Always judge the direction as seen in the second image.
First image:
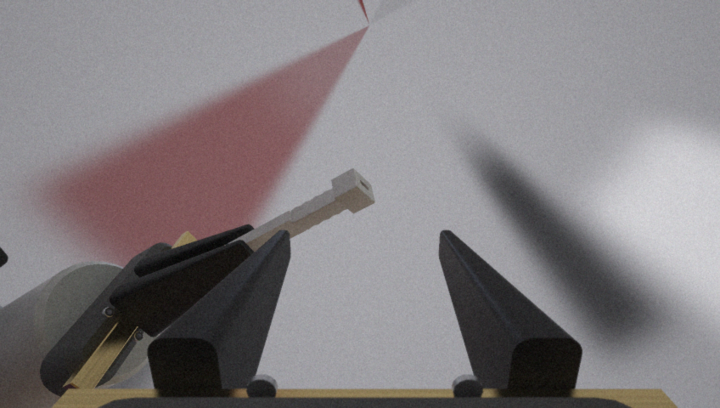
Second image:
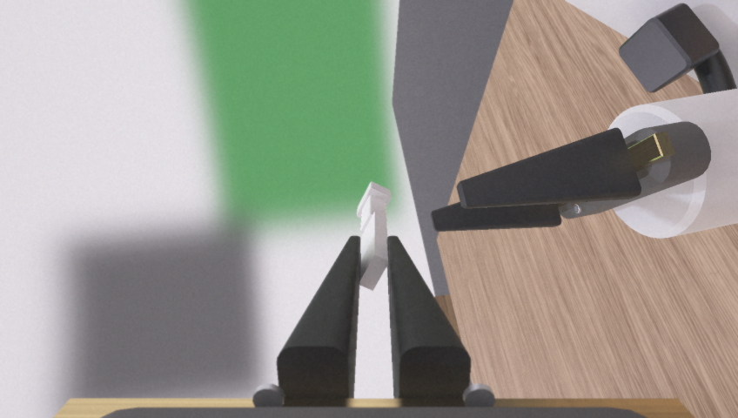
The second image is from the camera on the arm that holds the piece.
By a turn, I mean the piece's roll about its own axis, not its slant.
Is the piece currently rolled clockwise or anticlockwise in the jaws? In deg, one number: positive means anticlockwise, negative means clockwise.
-26

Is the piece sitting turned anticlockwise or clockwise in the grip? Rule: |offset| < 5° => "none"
clockwise
